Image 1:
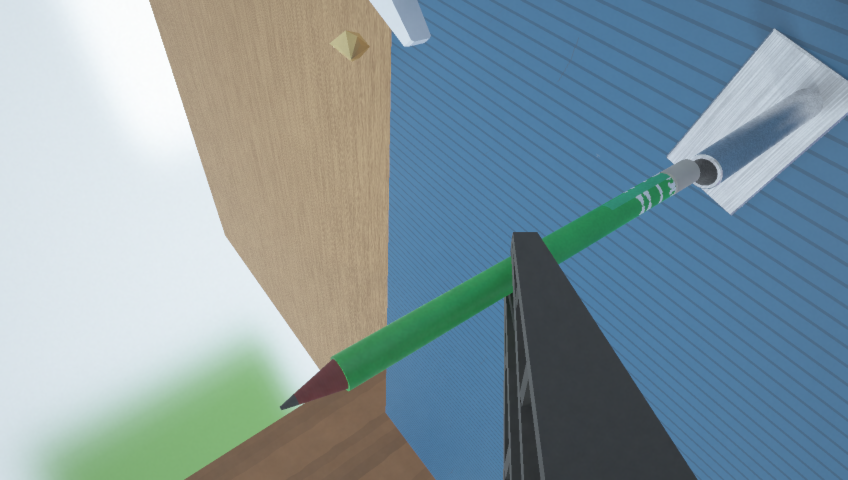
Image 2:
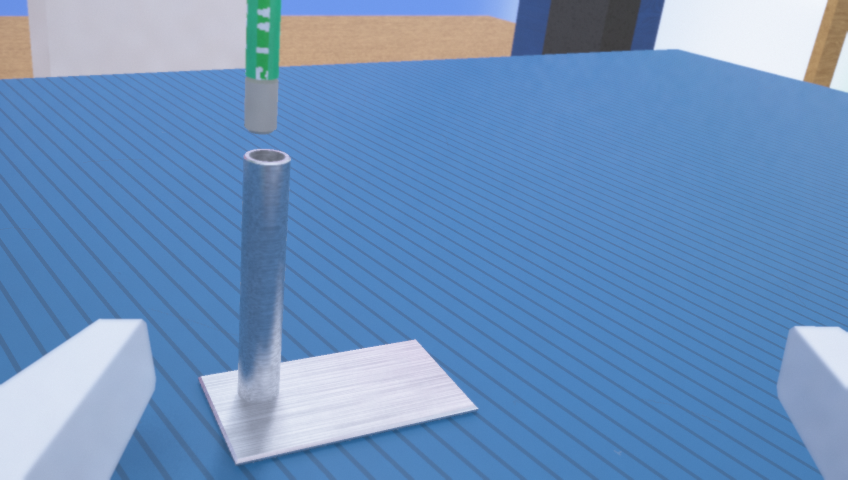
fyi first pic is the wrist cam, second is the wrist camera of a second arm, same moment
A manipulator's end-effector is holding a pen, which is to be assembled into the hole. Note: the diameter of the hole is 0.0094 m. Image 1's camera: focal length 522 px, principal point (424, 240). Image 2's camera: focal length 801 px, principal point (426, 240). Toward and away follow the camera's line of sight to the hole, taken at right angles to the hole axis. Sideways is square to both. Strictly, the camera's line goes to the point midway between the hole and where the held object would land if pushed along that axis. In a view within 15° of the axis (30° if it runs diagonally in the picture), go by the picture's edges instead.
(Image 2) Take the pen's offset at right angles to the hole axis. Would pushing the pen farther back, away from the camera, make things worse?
No
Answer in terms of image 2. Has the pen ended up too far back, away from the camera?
No
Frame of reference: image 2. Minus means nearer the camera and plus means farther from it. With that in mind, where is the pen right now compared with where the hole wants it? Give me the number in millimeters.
-3.1 mm
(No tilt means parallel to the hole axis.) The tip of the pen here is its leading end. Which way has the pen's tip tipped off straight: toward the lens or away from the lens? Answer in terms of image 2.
Away from the lens, by 2°.
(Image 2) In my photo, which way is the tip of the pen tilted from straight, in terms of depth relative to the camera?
Away from the camera
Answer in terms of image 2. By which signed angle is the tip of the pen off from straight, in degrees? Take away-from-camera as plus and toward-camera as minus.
+2°
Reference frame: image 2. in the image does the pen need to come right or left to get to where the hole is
right
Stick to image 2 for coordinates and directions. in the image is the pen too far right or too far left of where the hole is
too far left
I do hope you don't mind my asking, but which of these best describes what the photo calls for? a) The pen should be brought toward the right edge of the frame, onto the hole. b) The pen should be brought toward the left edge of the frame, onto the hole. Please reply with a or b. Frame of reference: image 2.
a
